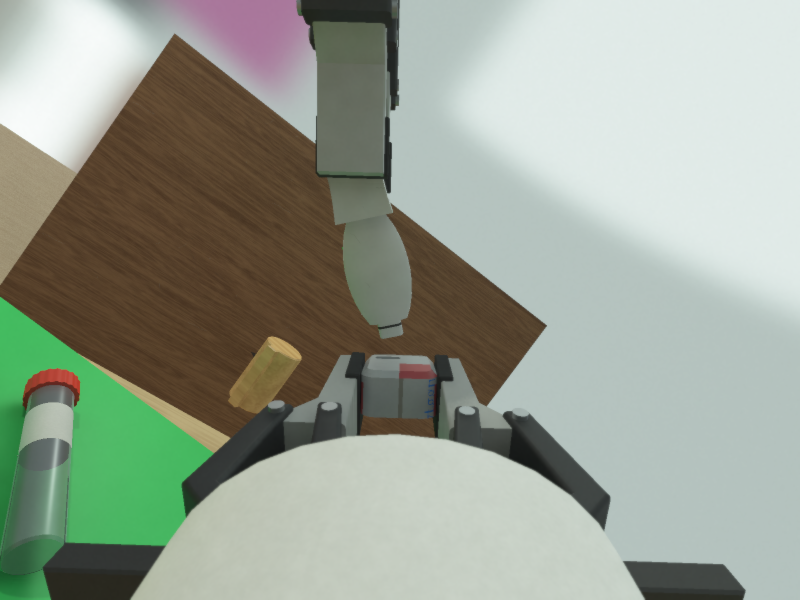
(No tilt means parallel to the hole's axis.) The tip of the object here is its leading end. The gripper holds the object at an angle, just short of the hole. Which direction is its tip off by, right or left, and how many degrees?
Right, 14 degrees
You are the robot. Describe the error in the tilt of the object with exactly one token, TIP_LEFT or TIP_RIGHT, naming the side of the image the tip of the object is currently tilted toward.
TIP_RIGHT
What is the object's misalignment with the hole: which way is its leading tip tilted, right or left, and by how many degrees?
Right, 14 degrees
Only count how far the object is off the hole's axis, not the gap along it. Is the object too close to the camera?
No.
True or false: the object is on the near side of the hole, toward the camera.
False
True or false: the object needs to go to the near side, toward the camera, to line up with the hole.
True
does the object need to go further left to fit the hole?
yes
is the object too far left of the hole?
no
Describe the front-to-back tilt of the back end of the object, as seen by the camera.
Leaning toward the camera
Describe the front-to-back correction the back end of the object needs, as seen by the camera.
Leaning away from the camera
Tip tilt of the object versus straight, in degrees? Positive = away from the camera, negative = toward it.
+9°
